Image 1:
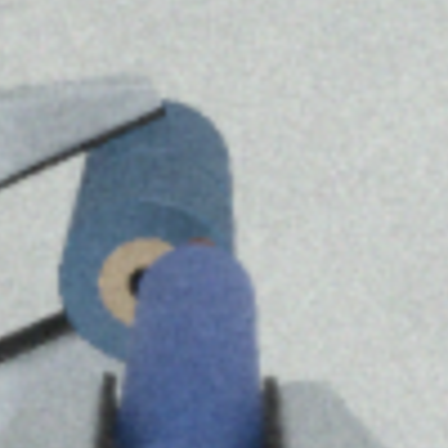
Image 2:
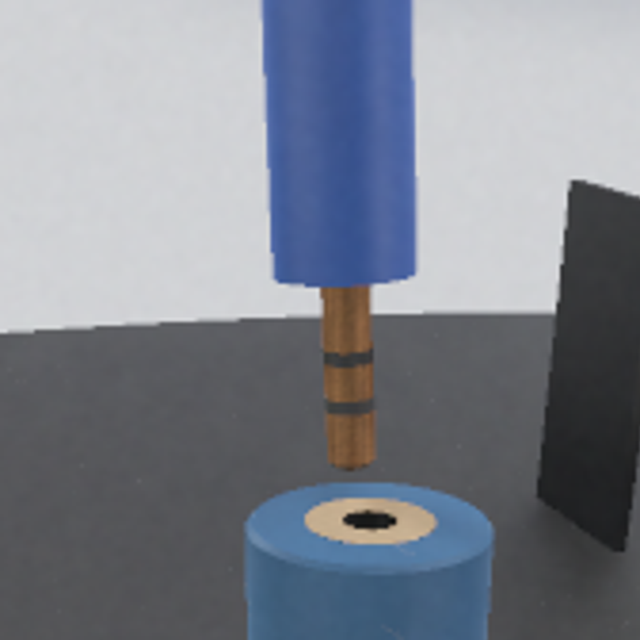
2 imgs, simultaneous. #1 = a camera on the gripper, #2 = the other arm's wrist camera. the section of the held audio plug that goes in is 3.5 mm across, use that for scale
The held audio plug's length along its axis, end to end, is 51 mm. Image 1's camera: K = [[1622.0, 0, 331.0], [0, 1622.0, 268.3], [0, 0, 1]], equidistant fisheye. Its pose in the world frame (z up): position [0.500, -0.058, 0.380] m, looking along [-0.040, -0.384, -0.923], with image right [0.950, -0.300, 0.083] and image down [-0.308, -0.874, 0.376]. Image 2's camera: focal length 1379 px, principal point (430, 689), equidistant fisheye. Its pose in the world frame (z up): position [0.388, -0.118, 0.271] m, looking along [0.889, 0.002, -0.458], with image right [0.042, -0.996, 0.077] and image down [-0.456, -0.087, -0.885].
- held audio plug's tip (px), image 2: (352, 465)
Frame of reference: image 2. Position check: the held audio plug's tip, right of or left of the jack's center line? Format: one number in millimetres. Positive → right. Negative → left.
-1.4
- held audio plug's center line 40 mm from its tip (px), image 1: (189, 416)
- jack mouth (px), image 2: (370, 520)
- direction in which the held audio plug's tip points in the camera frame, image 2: [0.02, 0.89, 0.45]
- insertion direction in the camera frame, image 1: [-0.07, -0.35, 0.93]
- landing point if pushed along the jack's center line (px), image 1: (199, 247)
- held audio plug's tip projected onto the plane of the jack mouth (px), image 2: (351, 491)
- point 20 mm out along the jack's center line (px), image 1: (139, 369)
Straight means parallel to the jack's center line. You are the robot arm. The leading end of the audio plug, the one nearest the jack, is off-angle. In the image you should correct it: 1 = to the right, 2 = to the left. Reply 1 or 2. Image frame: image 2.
2
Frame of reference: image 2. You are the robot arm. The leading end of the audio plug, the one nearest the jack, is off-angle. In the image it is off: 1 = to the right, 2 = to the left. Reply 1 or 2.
1
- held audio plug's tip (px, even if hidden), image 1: (199, 254)
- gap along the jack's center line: 2.0 mm
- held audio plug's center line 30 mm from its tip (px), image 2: (338, 44)
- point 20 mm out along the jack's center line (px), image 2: (379, 230)
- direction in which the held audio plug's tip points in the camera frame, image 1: [-0.06, -0.29, 0.95]
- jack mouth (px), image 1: (147, 284)
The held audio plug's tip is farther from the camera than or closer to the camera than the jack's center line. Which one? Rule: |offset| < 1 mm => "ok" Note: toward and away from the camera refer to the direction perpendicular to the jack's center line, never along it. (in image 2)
farther
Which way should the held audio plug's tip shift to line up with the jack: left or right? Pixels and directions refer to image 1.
left
